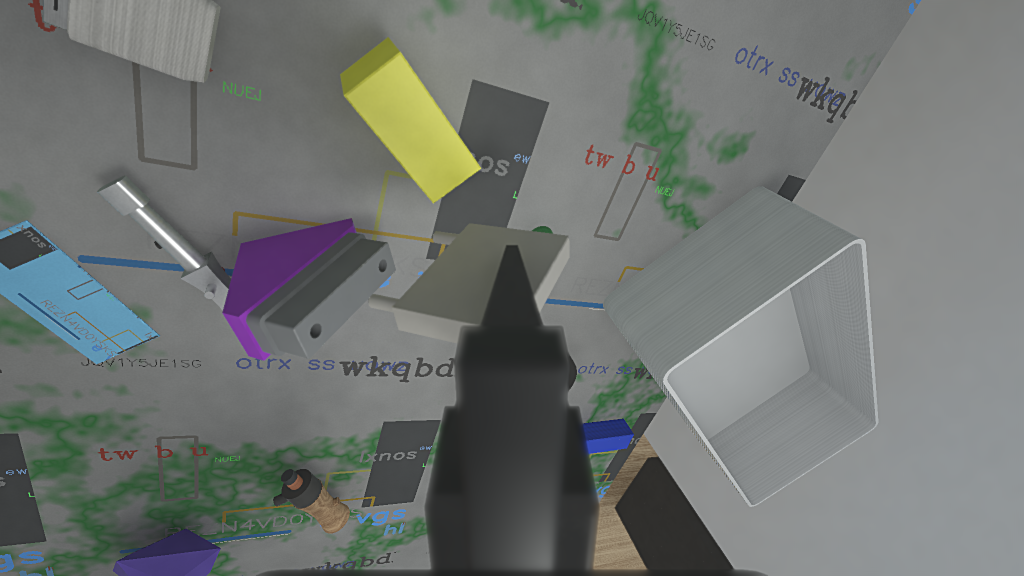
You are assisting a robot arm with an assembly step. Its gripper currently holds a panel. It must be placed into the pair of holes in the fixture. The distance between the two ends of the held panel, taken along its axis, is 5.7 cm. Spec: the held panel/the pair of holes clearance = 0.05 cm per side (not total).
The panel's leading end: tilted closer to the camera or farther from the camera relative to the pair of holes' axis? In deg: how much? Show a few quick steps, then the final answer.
If it were straight, the panel would be seen about 57° from end-on
It's seen about 57° from end-on
Its tail end leans 57 - 57 = 0°
Answer: 0 degrees
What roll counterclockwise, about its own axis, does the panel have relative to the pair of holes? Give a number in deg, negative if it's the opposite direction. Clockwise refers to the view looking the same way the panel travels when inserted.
-1
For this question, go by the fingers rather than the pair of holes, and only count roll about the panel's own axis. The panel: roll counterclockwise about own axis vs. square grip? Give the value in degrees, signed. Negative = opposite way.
13
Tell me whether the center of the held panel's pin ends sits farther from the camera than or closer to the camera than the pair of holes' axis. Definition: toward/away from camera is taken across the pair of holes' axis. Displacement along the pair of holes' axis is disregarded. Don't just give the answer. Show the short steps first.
Leading end at x=406, y=265, pair of holes at x=352, y=295
Gap along the axis ≈ 27.0 mm
Pushed straight in, it lands at x=349, y=256
Its miss has a component of 10.2 px closer to the camera
Scale that way ≈ 1.63 px/mm
Offset = 10.2 / 1.63 = 6.3 mm
Answer: Closer
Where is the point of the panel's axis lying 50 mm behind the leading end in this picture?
x=527, y=286
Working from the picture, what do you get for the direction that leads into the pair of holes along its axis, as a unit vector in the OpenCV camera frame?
[-0.92, -0.16, 0.35]
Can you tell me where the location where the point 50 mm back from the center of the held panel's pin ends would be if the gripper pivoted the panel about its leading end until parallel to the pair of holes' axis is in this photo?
x=527, y=286
